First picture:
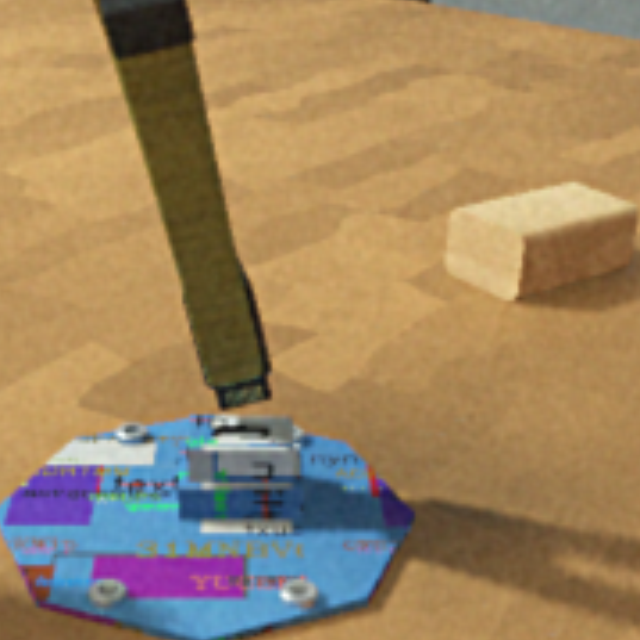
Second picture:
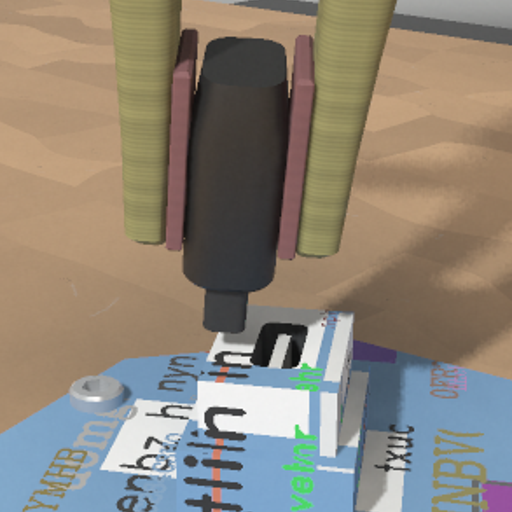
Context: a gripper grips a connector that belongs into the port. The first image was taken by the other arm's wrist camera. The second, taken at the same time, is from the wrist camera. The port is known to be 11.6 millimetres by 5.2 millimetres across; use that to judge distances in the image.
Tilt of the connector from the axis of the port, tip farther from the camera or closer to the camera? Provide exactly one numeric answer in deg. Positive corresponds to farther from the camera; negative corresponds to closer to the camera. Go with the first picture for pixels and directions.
6
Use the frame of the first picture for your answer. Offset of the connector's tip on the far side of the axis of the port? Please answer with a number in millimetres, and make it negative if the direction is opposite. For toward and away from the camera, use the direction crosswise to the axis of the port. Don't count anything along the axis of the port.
6
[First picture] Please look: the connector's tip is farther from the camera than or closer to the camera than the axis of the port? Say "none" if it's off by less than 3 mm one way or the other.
farther
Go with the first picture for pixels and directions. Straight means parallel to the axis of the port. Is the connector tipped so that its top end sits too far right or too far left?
left
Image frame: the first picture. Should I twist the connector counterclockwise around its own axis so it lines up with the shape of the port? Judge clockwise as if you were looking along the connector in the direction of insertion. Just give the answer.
no
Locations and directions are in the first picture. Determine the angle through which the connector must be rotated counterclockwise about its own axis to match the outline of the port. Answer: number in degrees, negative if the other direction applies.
-8
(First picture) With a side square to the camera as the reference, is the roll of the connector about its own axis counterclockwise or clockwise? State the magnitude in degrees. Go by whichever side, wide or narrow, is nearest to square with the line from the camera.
Unclear from this view: probably between 14° clockwise and 17° counterclockwise. I'd look again from closer, or from another side.
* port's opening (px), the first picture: (241, 432)
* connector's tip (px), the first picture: (245, 400)
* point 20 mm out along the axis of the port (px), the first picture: (241, 339)
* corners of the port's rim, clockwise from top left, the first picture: (212, 425), (270, 426), (270, 439), (211, 438)
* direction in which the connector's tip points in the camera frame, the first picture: [0.15, 0.76, 0.64]
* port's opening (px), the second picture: (279, 344)
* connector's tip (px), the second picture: (225, 303)
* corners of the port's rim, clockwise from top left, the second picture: (263, 321), (310, 325), (297, 369), (247, 365)
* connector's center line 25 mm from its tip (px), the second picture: (241, 101)
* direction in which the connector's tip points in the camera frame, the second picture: [0.01, 0.84, 0.55]
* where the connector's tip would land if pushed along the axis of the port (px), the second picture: (225, 337)
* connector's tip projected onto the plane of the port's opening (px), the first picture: (244, 418)
